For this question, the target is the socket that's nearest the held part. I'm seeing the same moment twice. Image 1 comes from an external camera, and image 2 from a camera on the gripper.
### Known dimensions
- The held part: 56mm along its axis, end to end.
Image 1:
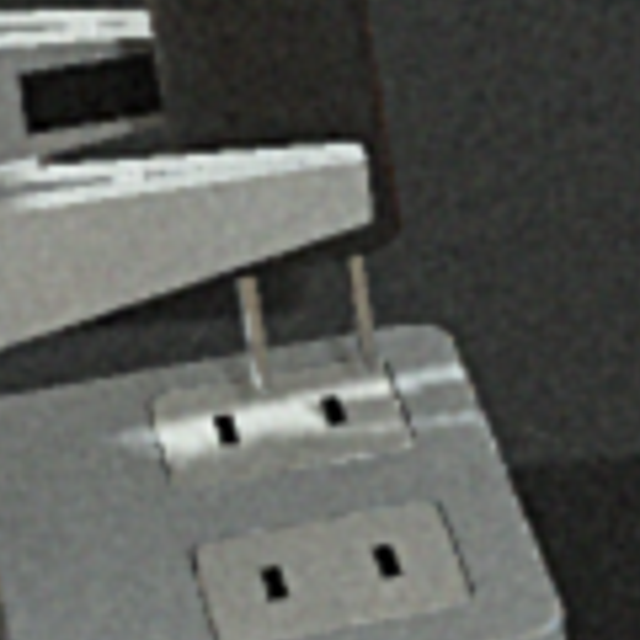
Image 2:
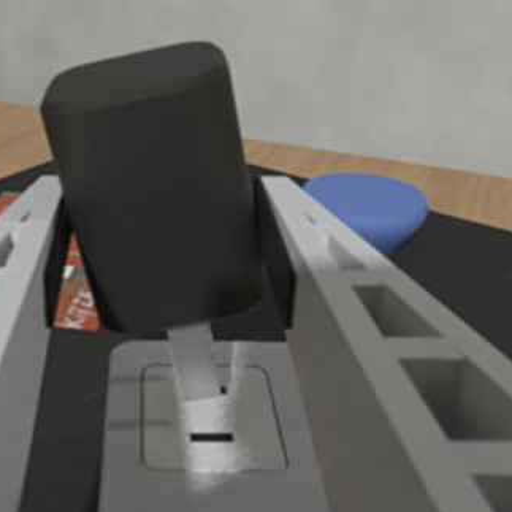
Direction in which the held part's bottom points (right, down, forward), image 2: [0.22, 0.89, 0.40]
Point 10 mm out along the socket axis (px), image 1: [272, 347]
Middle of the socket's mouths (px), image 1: [280, 420]
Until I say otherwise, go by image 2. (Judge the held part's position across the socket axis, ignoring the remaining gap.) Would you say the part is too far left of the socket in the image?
Yes
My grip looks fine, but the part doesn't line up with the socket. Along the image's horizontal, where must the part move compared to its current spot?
To the right of it.
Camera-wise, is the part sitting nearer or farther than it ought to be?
farther
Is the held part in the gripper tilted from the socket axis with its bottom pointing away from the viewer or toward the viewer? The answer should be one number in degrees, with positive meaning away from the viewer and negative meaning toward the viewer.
2
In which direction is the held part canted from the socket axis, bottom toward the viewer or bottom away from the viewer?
Away
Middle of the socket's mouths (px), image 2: [208, 413]
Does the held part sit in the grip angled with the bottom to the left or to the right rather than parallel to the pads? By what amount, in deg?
Right, 12 degrees
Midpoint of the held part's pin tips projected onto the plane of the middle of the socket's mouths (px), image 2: [199, 395]
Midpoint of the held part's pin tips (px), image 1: [316, 376]
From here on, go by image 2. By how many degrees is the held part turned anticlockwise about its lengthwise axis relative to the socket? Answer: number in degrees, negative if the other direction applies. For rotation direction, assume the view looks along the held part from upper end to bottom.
0
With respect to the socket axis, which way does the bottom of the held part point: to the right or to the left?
Right
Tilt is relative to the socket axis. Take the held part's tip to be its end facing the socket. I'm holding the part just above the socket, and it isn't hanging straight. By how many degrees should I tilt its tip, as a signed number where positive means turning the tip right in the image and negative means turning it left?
-12°
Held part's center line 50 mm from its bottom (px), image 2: [140, 107]
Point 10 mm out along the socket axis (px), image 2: [211, 364]
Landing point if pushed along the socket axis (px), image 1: [320, 407]
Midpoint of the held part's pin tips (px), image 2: [200, 375]
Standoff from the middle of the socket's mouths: 4 mm
